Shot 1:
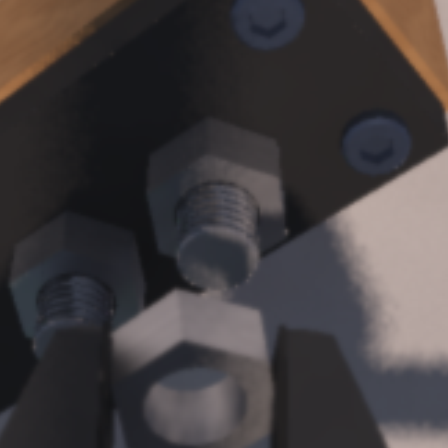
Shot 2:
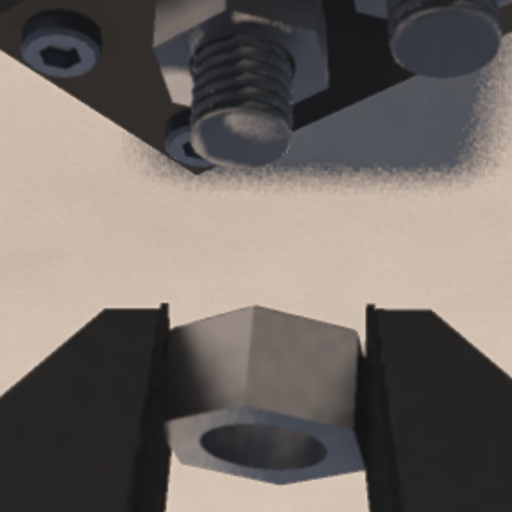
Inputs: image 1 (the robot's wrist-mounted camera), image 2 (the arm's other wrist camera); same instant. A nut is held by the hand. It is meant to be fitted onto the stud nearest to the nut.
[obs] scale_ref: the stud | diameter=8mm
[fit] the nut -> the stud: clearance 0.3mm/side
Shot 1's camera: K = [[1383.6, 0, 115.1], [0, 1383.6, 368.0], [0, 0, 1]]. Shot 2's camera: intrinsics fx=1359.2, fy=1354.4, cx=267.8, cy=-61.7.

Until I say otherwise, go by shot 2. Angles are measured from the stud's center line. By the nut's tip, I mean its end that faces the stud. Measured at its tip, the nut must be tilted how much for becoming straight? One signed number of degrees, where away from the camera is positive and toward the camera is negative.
+3°
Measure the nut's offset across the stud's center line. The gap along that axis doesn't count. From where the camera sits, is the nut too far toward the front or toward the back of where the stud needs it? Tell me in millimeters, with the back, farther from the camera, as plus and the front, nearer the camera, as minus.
+2.3 mm
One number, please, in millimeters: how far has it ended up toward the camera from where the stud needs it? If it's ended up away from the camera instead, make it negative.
-2.3 mm
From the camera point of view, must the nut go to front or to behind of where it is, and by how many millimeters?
To front, 2.3 mm
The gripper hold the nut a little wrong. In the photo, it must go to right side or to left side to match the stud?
Left side
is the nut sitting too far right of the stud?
yes
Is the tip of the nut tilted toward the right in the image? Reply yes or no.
yes
